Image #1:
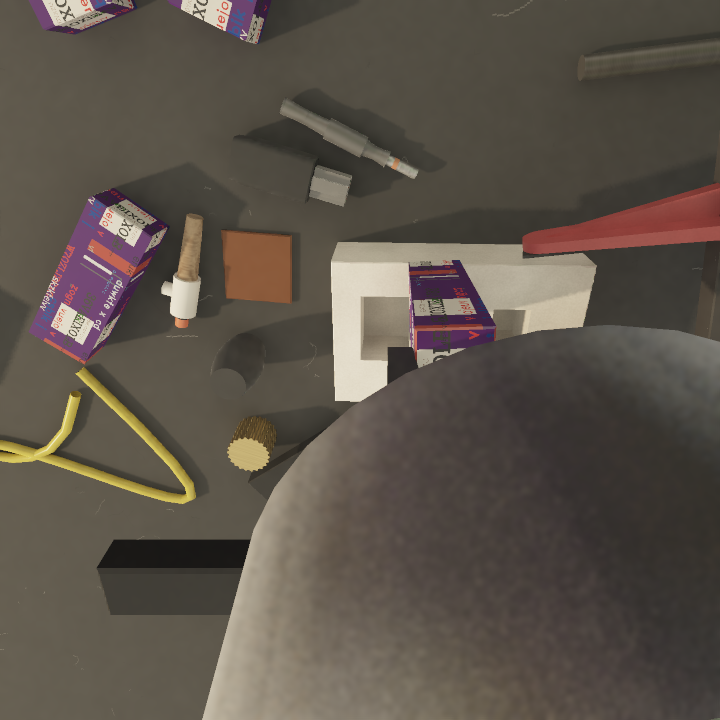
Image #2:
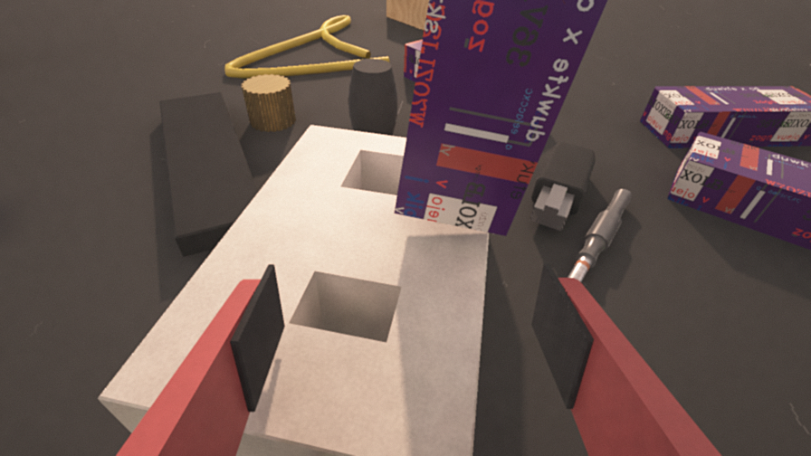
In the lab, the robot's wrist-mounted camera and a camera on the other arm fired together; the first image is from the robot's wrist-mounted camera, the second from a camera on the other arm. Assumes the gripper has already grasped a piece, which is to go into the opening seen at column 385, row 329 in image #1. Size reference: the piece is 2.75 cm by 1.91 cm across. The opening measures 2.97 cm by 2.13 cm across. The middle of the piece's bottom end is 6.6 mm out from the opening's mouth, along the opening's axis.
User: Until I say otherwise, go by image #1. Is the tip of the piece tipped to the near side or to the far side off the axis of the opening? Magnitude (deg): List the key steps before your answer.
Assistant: Tip at (433, 296)
50 mm back along its center line: (444, 341)
If it were straight, that would be at (444, 357)
The difference has a component of 15.7 px to the near side
At about 2.96 px/mm, that's 15.7 / 2.96 = 5.3 mm
Its tail end leans asin(5.3 / 50) = 6° that way, so its tip points to the far side
Final answer: 6 deg to the far side

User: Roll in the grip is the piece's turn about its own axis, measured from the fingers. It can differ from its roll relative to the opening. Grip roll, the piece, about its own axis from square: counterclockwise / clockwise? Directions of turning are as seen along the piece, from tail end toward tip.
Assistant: Counterclockwise

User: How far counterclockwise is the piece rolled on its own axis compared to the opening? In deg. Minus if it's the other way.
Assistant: 3

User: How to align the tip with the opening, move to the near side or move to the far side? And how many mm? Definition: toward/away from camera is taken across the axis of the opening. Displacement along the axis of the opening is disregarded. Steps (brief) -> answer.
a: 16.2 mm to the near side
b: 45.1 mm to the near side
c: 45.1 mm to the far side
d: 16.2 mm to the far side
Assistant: Image #1: tip at (433, 296), opening at (385, 329)
Image #2: tip at (451, 202), opening at (397, 173)
Let g be the gap along the axis, d the offset away from image #1's camera, and s the offset to the right in image #1
s ≈ 19.9 mm
In image #1 it looks -13.7 mm out along the axis: 0.43 g + 0.9 d - 0.1 s = -13.7
In image #2 it looks -6.8 mm out along the axis: 0.82 g + 0.06 d - 0.57 s = -6.8
Solving: g = 6.7 mm, d = -16.2 mm
Final answer: d
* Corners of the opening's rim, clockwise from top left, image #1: (360, 296), (413, 297), (409, 361), (360, 360)
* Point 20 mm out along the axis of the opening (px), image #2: (399, 113)
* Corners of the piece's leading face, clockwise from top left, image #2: (406, 172), (500, 191), (503, 235), (396, 214)
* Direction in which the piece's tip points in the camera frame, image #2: [-0.14, 0.73, 0.67]
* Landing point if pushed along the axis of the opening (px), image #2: (448, 221)
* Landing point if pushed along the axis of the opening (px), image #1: (432, 289)
